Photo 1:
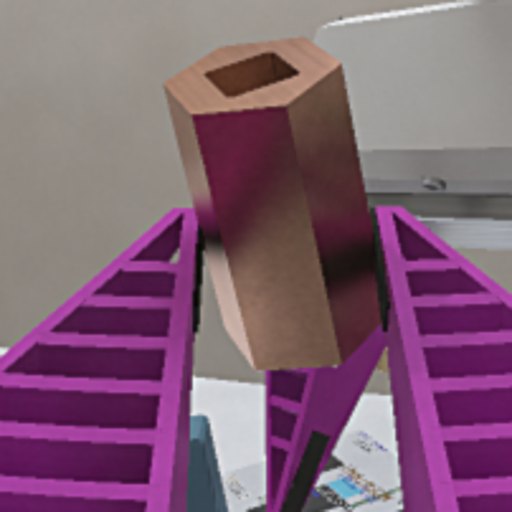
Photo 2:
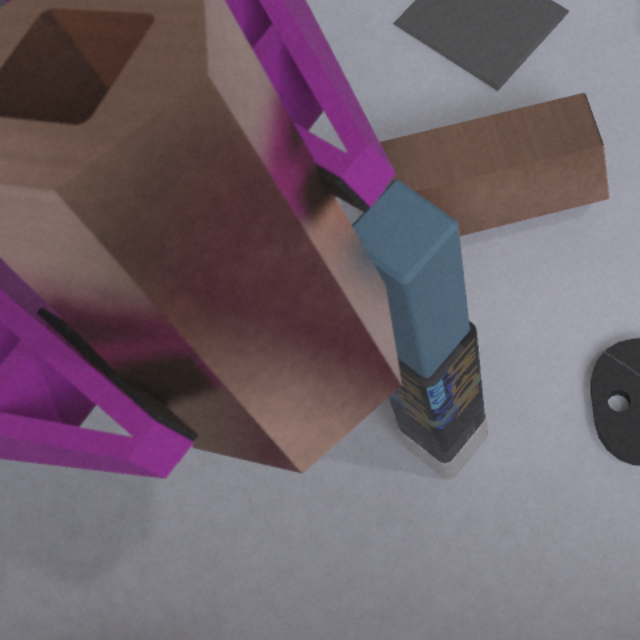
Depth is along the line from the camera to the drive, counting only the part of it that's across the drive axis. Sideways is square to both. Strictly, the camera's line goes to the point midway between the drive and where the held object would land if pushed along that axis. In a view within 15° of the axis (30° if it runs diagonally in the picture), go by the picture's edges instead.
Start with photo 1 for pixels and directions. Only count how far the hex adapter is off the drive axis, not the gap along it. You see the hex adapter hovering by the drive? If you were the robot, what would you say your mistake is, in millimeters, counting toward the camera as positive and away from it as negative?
-3.1 mm
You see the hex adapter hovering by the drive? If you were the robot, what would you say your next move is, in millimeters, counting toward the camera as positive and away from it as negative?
+3.1 mm
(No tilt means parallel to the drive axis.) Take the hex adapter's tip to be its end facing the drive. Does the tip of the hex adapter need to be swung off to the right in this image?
No.
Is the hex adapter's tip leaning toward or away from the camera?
It's leaning away from the camera.
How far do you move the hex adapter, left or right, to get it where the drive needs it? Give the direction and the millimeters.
21.1 mm left
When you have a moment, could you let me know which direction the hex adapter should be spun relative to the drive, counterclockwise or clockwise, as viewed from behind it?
Clockwise
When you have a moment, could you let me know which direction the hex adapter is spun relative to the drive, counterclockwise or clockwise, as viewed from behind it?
Counterclockwise
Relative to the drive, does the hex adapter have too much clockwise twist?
No.
